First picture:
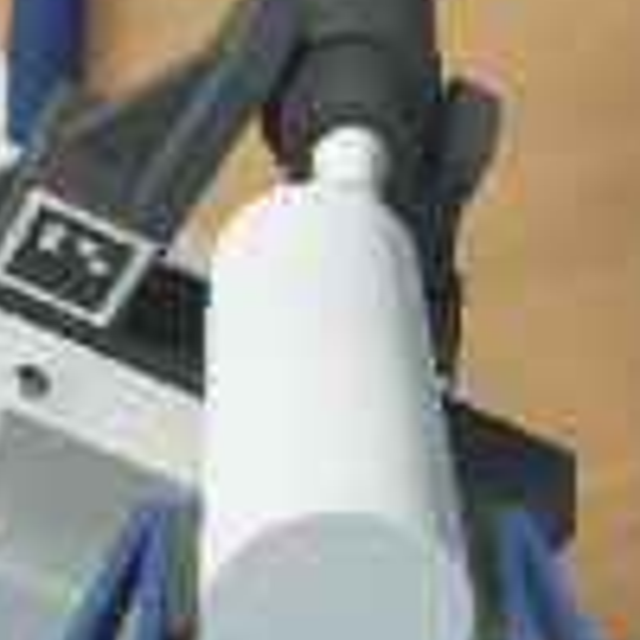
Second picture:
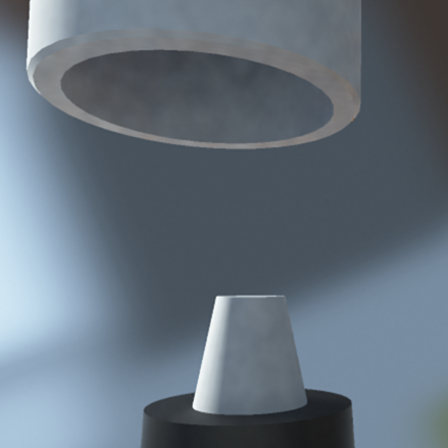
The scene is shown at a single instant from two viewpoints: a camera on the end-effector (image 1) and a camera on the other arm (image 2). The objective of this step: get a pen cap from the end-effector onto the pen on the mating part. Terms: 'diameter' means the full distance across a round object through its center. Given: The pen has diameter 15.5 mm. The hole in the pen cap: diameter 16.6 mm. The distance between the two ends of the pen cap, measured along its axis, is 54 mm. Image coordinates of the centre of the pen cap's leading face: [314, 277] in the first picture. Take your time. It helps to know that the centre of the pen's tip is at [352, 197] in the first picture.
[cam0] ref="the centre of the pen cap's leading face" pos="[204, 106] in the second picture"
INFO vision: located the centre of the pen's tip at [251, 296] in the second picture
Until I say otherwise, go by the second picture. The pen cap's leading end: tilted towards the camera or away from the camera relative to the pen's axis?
towards
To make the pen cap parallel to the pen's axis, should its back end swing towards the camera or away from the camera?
towards
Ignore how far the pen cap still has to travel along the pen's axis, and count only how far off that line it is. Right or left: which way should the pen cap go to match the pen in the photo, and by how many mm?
Right, 3.0 mm
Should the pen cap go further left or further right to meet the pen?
right
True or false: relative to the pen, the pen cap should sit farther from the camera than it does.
True
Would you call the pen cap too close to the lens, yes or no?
Yes
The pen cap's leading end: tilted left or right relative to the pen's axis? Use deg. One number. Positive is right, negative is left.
-1
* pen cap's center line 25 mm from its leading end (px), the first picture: [323, 415]
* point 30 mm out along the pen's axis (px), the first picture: [354, 365]
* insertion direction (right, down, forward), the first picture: [0.01, -0.62, 0.78]
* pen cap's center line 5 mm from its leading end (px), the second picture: [206, 30]
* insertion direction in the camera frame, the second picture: [0.00, 1.00, -0.01]
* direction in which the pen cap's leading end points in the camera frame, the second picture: [0.00, 1.00, -0.09]
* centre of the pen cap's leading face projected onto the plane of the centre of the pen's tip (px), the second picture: [204, 297]
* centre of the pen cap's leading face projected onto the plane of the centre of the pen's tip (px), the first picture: [315, 214]
